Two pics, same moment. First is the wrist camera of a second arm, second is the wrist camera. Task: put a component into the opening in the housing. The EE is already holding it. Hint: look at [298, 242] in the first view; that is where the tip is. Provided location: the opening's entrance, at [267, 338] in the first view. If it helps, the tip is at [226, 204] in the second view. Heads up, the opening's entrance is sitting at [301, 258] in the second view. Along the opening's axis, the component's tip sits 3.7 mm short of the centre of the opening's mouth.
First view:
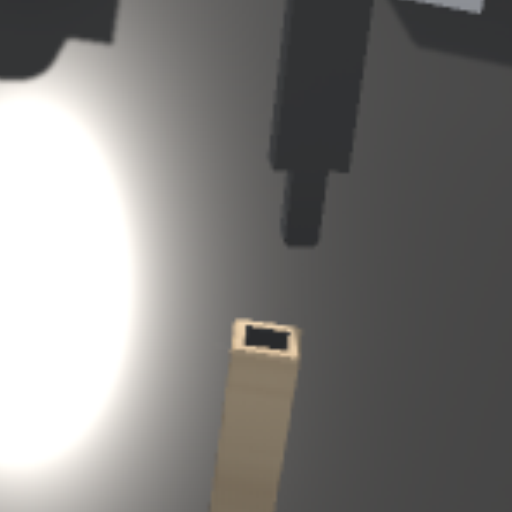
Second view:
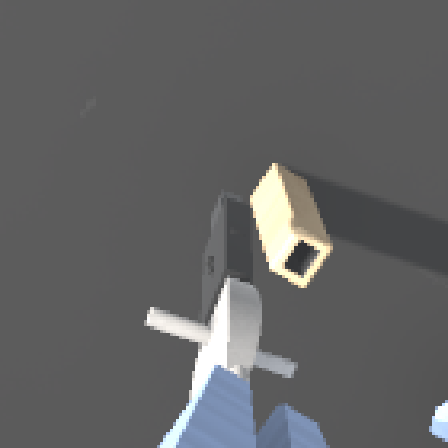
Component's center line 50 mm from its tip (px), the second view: [226, 360]
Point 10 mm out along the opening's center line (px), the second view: [311, 287]
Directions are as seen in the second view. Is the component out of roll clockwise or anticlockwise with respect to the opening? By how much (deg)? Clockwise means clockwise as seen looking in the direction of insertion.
Can't tell exactly from this view: somewhere between 11° clockwise and 18° anticlockwise. A closer look or another angle would help.
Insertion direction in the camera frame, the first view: [0.02, 0.83, 0.55]
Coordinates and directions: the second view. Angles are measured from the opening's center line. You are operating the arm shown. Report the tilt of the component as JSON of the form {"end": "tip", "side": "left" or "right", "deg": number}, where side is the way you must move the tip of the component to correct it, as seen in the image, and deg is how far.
{"end": "tip", "side": "left", "deg": 4}
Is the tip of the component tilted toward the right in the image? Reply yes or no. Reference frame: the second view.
yes
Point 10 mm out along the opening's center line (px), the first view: [278, 265]
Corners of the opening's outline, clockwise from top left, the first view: [247, 326], [288, 332], [286, 350], [245, 344]
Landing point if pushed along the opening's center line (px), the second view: [224, 195]
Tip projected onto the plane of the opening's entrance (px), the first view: [294, 267]
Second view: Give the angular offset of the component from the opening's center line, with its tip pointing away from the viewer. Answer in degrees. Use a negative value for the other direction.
3
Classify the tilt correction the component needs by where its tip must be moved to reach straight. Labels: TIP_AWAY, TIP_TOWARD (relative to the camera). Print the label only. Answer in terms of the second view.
TIP_TOWARD
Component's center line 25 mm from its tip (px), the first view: [323, 43]
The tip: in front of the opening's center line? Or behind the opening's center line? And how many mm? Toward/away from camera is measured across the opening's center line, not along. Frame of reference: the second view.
In front, 12 mm
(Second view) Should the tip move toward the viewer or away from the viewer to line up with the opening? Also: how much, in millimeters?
Away, 12 mm
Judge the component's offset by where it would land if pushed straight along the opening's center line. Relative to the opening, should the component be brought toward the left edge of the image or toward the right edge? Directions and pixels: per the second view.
It should be brought toward the right edge.
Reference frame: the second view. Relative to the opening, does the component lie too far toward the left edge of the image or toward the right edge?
It lies too far toward the left edge.
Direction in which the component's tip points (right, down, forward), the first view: [0.02, 0.88, 0.47]
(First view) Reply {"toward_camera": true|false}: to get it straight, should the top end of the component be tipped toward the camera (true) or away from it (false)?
{"toward_camera": true}
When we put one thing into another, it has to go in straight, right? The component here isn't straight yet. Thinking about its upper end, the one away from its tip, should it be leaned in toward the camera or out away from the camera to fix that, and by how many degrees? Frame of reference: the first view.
In toward the camera, 5 degrees.
